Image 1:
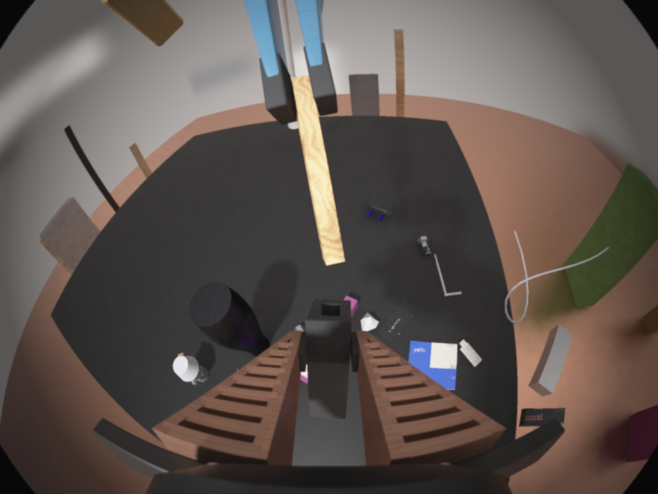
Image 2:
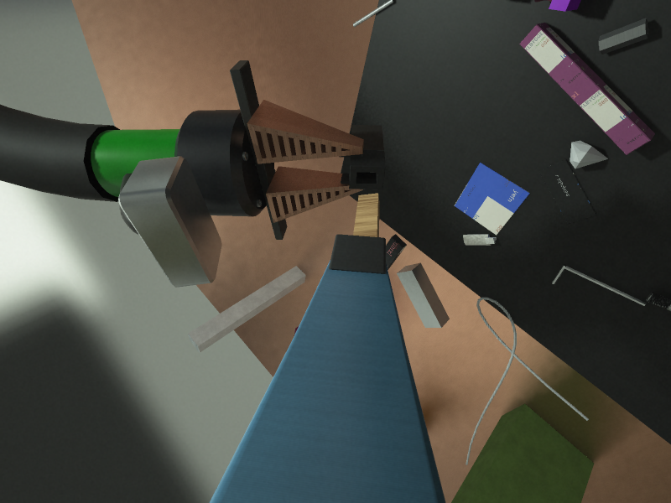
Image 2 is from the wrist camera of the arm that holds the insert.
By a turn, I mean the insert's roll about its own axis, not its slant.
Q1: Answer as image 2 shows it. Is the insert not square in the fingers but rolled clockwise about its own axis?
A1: no
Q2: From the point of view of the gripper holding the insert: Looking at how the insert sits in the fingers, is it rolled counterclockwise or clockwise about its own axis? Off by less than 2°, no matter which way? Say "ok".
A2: counterclockwise
